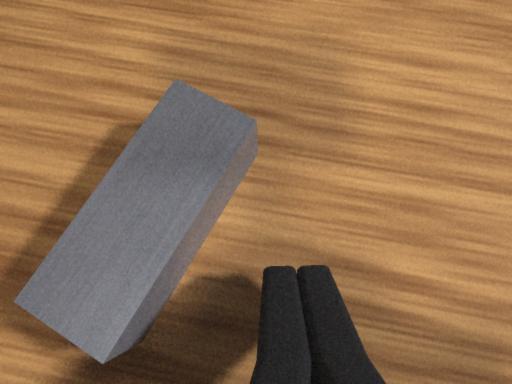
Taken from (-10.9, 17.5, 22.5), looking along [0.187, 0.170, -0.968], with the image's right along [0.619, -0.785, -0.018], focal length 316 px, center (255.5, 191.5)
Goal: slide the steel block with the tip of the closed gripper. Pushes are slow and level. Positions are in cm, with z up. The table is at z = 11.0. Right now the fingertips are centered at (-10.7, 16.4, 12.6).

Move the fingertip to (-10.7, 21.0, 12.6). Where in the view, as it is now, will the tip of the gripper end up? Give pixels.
(177, 201)

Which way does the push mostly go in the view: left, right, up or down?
left

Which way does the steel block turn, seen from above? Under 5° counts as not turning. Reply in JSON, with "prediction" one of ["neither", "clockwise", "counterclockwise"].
{"prediction": "counterclockwise"}

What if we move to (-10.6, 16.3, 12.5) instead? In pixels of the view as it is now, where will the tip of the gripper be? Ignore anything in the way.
(298, 292)
